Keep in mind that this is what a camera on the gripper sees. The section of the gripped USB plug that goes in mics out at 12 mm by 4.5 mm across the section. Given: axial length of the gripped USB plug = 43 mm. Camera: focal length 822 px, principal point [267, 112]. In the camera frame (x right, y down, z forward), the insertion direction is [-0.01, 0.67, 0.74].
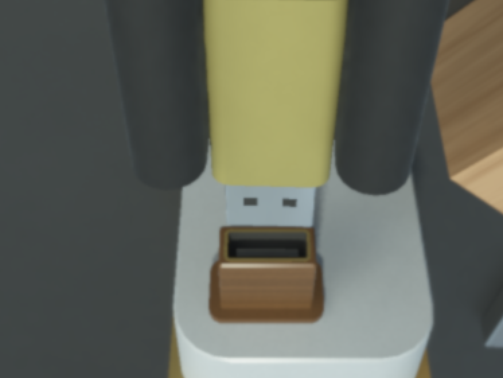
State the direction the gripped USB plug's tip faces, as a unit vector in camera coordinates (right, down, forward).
[-0.01, 0.67, 0.74]
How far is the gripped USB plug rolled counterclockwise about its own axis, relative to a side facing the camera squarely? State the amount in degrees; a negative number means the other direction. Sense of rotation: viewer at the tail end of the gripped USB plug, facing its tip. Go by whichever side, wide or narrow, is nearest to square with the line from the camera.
0
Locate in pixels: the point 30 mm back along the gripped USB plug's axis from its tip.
[273, 60]
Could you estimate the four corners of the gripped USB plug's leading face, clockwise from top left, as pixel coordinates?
[228, 199], [311, 201], [312, 227], [226, 225]
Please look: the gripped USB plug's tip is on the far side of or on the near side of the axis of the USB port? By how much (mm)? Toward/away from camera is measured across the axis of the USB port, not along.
near side, 3 mm
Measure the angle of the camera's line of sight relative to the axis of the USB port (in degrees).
33°
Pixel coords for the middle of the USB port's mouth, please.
[267, 245]
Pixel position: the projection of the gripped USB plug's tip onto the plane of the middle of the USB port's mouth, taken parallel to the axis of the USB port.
[268, 261]
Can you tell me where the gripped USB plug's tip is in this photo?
[269, 213]
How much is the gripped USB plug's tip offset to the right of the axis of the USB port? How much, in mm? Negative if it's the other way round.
0
